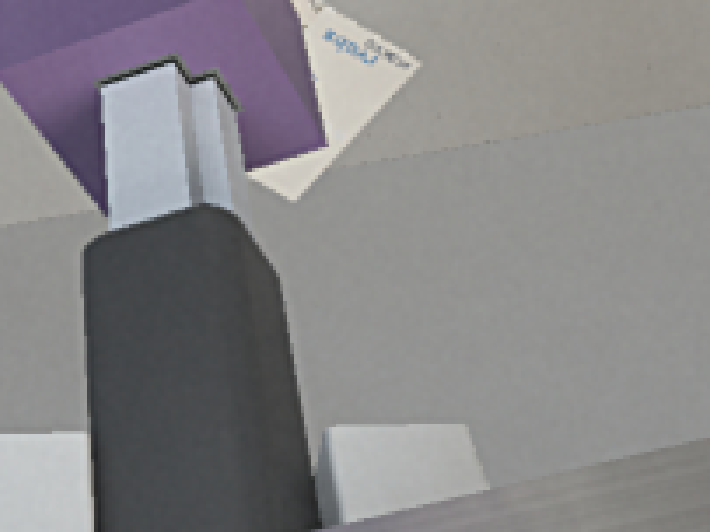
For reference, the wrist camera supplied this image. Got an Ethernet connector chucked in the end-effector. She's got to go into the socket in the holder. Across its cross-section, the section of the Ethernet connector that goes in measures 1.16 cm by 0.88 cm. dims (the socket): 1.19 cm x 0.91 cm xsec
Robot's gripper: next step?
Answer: It's lined up and straight, so push it straight in.
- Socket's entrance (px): (165, 110)
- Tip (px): (164, 113)

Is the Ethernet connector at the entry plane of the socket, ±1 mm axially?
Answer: Yes
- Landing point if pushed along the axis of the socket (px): (164, 110)
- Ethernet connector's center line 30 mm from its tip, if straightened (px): (201, 449)
